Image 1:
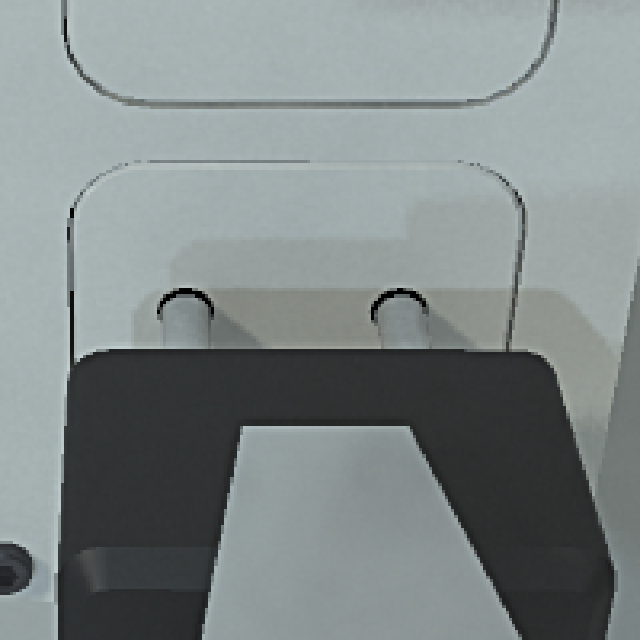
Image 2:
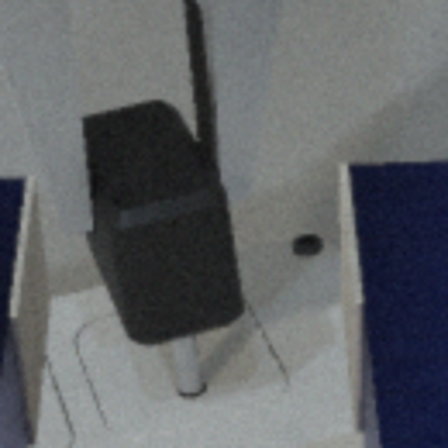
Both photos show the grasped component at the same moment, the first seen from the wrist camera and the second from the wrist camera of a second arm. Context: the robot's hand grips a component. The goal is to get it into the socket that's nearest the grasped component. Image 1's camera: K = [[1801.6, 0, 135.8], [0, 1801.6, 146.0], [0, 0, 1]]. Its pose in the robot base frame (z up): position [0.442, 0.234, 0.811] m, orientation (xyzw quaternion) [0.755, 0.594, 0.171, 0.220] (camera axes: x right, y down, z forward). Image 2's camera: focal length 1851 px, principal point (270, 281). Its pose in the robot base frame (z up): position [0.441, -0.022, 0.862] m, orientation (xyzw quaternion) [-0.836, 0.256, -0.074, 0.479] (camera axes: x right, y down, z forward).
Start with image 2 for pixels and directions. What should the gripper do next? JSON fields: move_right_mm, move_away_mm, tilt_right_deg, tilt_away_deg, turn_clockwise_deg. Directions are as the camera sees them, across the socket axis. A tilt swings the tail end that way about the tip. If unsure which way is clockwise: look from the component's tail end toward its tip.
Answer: {"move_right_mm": 0.0, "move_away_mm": 0.0, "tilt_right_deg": 0, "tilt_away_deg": 0, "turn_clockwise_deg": 0}
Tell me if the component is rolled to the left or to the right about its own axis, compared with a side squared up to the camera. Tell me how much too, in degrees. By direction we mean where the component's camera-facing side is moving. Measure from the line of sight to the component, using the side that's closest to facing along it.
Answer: right, 8.3°
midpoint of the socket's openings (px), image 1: (292, 311)
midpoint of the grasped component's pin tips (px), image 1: (292, 311)
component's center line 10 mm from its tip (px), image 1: (300, 384)
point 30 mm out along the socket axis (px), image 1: (320, 555)
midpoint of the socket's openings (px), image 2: (178, 359)
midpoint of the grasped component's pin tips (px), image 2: (178, 359)
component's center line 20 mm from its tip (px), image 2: (160, 261)
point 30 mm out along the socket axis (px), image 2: (151, 210)
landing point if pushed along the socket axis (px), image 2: (178, 359)
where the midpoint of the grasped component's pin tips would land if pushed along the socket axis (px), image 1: (292, 310)
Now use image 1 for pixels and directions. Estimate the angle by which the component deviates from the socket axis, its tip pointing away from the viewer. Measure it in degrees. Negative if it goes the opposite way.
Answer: 0.0
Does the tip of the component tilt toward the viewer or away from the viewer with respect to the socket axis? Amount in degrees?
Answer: 0.0°
